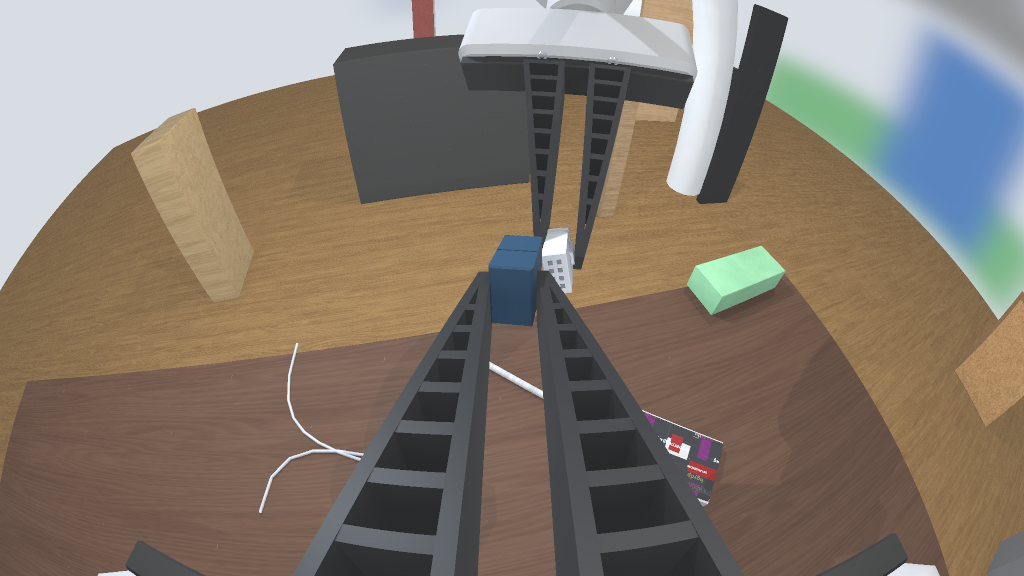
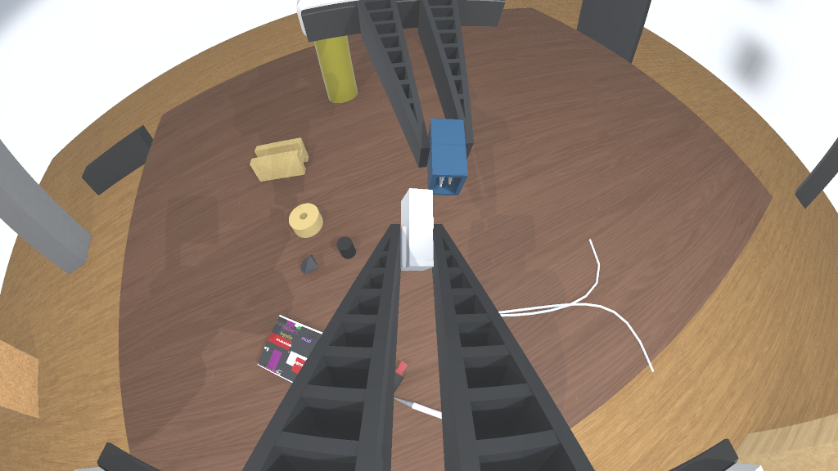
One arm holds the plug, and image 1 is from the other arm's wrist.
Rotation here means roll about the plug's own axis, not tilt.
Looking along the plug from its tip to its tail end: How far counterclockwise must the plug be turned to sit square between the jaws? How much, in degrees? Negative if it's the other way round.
-14
